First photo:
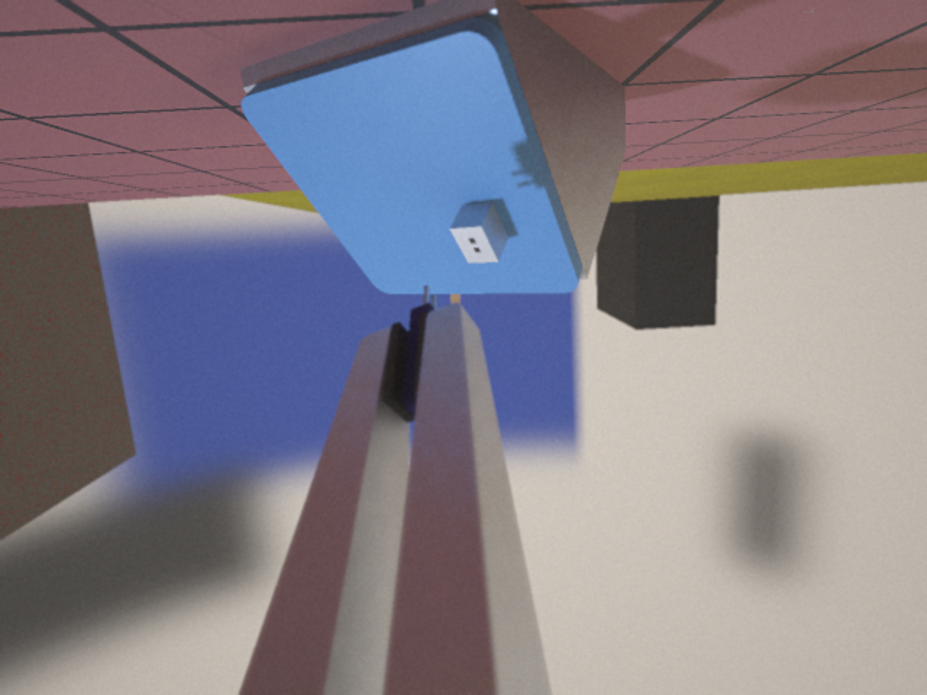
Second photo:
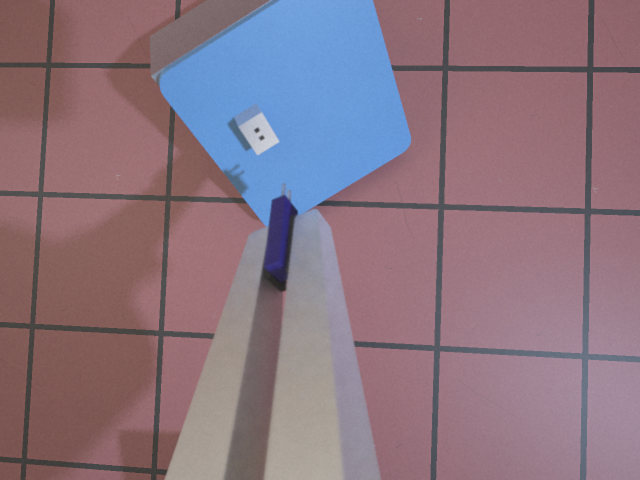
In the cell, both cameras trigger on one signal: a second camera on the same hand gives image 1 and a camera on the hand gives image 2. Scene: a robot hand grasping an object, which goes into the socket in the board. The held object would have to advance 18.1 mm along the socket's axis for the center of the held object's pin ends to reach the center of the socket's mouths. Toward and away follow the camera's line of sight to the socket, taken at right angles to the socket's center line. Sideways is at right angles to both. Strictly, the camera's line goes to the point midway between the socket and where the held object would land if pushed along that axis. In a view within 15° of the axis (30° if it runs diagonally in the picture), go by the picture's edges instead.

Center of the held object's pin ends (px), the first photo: (430, 291)
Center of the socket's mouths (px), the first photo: (474, 245)
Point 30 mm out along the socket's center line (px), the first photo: (418, 368)
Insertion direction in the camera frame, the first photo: [0.34, -0.81, 0.49]
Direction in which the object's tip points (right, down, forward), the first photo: [0.00, -0.76, 0.65]
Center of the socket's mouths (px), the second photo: (259, 134)
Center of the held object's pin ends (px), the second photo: (286, 187)
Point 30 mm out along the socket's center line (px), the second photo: (290, 192)
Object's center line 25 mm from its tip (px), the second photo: (279, 270)
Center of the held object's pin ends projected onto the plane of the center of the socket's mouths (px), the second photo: (269, 155)
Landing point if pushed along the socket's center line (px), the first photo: (464, 220)

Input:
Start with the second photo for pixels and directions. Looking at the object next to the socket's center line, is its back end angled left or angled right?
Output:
Left

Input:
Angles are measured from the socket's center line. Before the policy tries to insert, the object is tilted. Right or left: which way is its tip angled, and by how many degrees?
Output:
Right, 22 degrees

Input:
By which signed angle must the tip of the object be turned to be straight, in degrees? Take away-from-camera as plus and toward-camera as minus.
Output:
+2°

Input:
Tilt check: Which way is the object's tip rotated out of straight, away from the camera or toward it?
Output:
The tip is rotated 2° toward the camera.

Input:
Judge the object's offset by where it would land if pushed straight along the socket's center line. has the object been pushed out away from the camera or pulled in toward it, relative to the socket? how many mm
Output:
pushed out away from the camera, 6.7 mm
